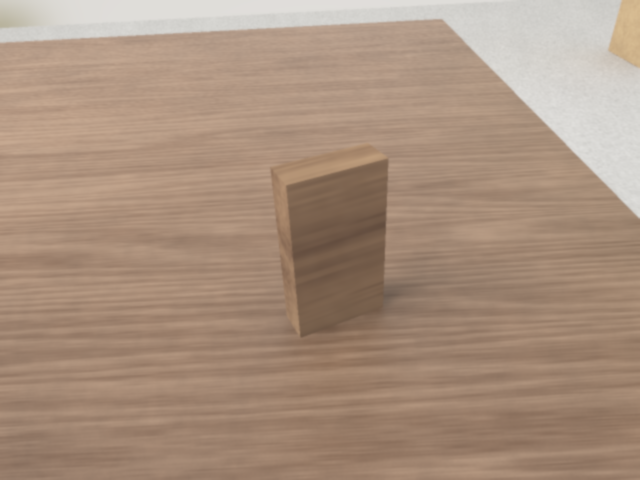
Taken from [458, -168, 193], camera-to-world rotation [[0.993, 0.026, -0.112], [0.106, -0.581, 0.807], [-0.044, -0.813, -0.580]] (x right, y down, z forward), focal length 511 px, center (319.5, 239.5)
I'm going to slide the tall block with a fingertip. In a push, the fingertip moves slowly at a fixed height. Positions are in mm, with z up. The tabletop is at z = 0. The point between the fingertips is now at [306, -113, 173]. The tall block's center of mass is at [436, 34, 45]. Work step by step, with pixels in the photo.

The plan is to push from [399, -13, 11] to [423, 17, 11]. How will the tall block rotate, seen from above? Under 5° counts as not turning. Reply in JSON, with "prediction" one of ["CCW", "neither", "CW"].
Center of mass: [332, 244]
Path: [247, 361] to [305, 317]
The line of the push goes through the center of mass.
That leaves almost no lever to turn it.
Answer: {"prediction": "neither"}
